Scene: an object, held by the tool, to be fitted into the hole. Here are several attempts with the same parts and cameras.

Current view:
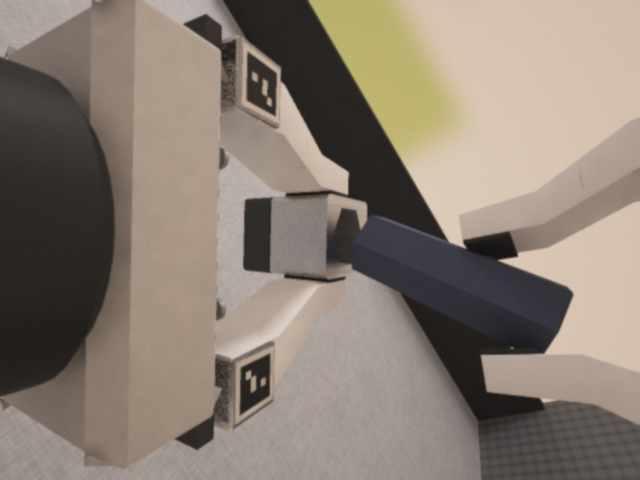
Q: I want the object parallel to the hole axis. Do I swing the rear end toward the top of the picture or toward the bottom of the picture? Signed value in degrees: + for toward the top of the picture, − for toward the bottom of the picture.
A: 20
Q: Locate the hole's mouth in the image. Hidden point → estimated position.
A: (348, 237)
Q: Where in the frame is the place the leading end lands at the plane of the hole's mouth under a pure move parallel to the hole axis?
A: (350, 241)

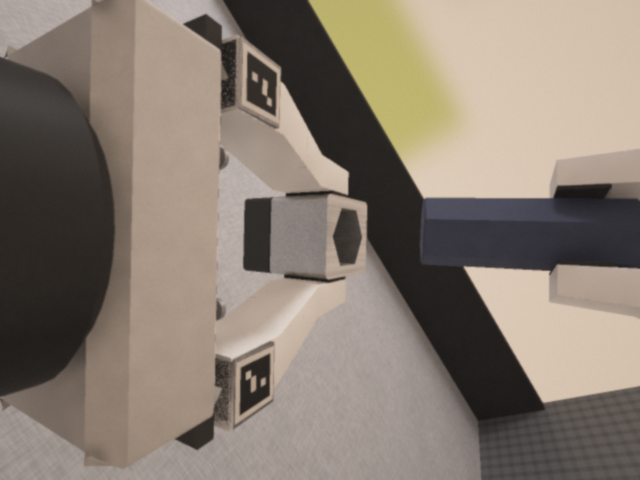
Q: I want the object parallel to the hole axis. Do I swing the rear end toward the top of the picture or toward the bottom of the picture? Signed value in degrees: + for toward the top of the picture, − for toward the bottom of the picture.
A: 1
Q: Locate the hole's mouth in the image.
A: (348, 237)
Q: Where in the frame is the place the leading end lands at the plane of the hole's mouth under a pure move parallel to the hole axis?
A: (354, 230)

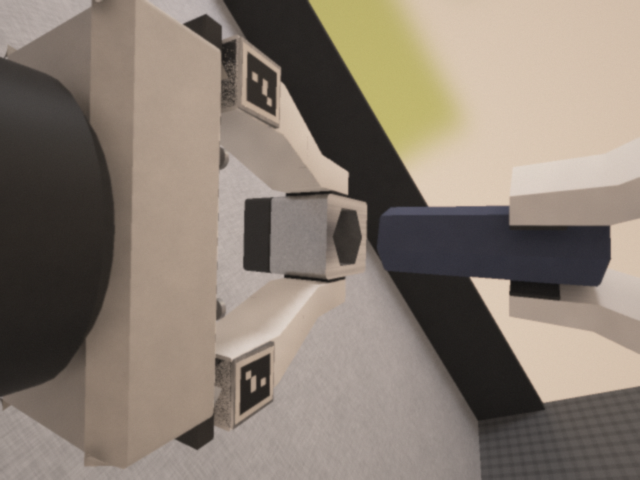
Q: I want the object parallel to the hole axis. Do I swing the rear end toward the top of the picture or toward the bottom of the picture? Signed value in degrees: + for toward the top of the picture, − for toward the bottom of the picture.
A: 0
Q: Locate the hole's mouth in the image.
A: (348, 237)
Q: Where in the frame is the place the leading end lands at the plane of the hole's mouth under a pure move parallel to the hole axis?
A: (353, 237)

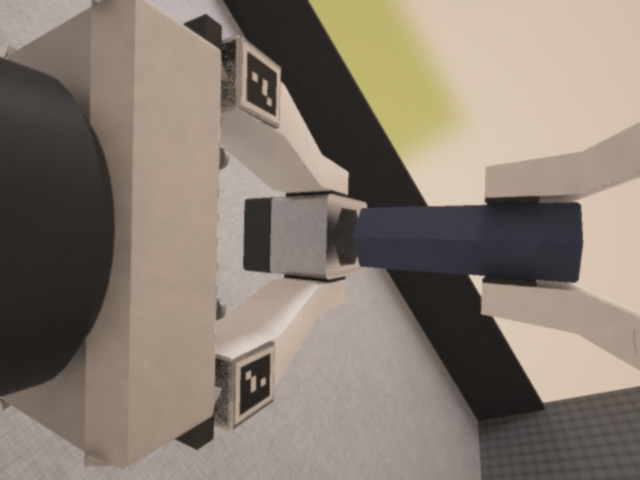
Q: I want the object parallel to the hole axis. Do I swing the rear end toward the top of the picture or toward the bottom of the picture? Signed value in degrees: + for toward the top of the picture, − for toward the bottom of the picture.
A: 0
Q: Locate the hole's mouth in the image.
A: (348, 237)
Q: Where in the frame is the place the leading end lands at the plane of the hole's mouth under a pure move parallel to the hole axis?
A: (348, 237)

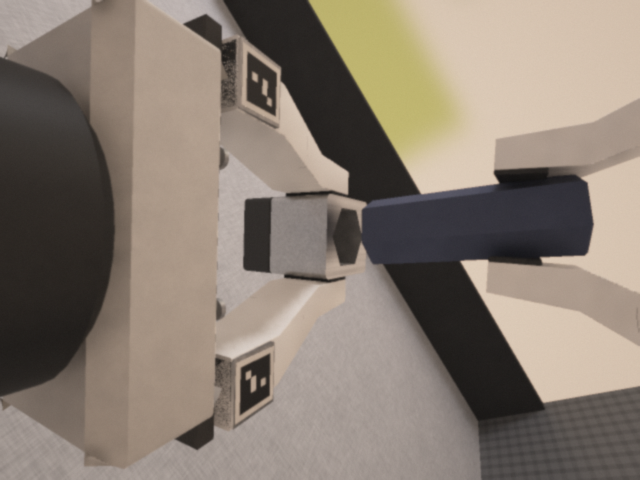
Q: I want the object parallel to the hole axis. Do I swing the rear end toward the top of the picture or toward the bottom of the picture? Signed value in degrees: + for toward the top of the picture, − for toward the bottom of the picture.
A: -6
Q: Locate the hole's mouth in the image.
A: (348, 237)
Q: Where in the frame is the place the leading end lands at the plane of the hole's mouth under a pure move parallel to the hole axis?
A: (348, 231)

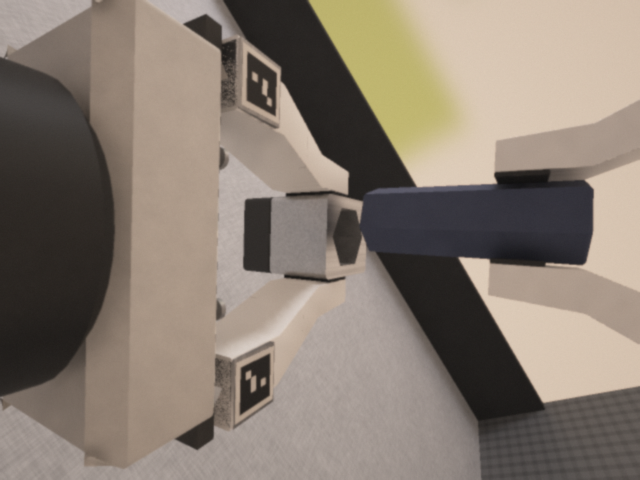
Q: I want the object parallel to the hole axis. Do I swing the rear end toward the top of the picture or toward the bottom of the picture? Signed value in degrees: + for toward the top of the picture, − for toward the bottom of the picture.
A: 1
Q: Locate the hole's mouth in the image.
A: (348, 237)
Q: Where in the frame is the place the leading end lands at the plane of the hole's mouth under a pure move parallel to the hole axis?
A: (349, 219)

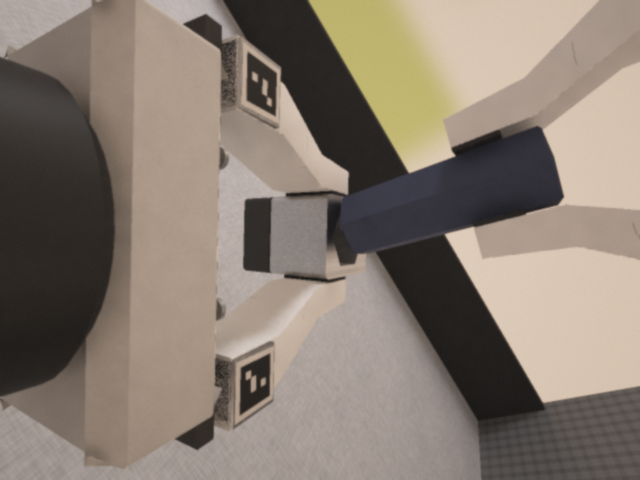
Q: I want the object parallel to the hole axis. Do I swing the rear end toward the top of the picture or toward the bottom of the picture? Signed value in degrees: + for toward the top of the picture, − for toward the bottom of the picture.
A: -16
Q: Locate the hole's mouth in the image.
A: (348, 237)
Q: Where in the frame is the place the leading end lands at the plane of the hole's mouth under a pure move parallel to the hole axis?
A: (346, 227)

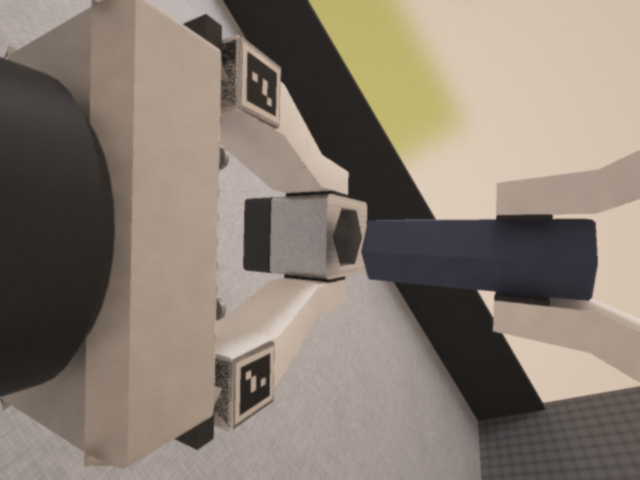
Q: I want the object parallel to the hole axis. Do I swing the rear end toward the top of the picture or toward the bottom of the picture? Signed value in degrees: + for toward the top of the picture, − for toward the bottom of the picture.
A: 0
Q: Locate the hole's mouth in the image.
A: (348, 237)
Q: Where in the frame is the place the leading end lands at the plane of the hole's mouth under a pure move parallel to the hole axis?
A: (348, 247)
